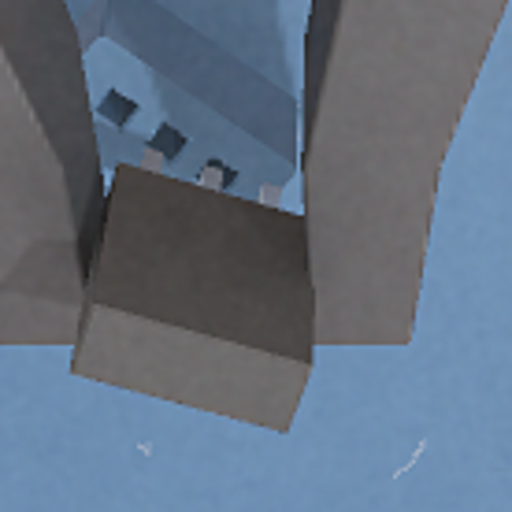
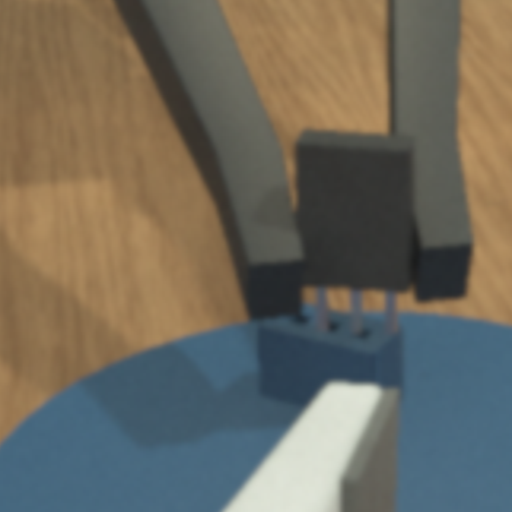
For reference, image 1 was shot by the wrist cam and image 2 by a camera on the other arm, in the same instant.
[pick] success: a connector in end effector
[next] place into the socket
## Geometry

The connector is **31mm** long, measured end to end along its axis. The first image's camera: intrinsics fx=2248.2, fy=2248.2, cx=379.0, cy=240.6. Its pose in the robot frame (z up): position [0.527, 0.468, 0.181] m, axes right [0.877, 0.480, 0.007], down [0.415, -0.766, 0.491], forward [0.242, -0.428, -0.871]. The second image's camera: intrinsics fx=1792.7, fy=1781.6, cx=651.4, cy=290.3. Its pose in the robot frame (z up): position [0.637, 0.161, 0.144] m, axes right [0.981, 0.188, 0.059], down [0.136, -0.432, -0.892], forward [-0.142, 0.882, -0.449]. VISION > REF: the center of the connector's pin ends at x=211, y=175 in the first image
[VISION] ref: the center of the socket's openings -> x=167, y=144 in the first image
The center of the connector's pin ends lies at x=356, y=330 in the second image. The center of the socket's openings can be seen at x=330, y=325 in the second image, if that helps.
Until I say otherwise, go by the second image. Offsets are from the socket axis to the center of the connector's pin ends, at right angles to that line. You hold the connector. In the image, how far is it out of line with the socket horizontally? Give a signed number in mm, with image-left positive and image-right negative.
-4 mm
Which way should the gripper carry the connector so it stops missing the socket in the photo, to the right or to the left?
It should carry it to the left.
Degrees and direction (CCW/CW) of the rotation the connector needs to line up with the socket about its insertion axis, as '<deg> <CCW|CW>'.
19 CW
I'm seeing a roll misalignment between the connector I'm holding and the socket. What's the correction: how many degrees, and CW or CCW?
19° CW
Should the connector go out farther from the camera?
Yes
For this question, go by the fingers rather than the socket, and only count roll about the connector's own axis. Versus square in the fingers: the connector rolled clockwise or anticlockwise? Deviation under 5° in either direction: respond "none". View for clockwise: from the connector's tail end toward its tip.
clockwise
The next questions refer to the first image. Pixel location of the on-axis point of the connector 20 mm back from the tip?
x=198, y=296
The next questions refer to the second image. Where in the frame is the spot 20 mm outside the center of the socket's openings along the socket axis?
x=327, y=204
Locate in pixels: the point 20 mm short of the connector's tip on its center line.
x=355, y=207
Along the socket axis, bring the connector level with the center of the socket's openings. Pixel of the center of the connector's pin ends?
x=356, y=331
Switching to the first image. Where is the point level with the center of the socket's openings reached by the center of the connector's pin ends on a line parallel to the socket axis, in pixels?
x=211, y=174
